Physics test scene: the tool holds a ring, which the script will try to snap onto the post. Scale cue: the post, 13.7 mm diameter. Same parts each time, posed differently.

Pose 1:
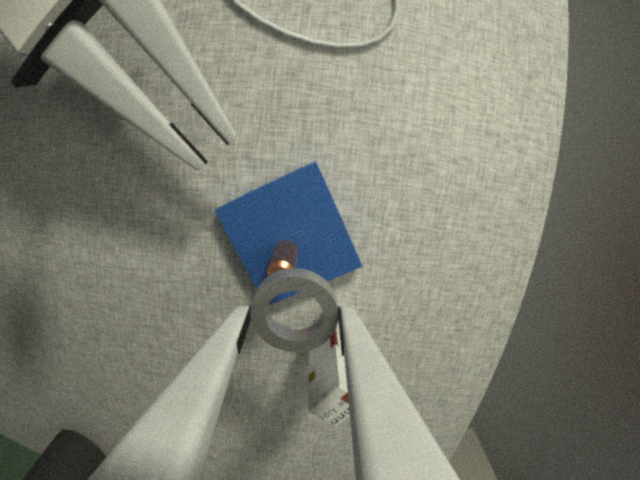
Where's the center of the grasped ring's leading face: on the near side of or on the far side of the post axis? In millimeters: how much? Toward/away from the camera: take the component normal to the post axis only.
4 mm to the far side
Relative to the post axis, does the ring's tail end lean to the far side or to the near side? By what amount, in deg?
1° to the far side

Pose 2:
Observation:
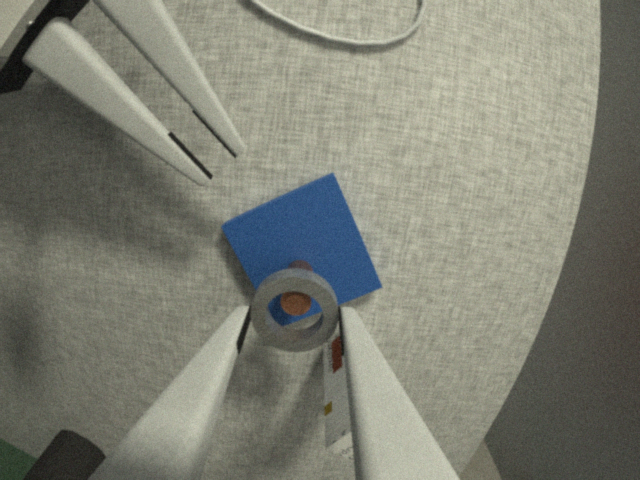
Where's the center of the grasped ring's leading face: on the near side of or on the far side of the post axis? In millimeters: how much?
0 mm
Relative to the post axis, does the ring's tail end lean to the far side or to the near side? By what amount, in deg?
0°

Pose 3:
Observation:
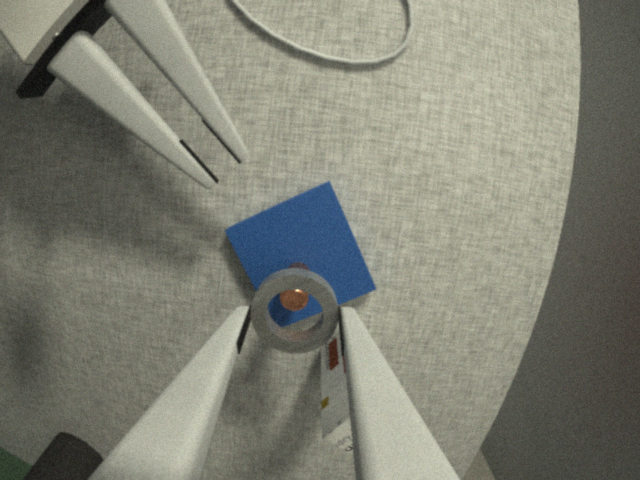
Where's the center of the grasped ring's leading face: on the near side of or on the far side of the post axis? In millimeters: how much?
2 mm to the near side
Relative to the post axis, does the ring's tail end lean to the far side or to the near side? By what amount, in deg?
0°
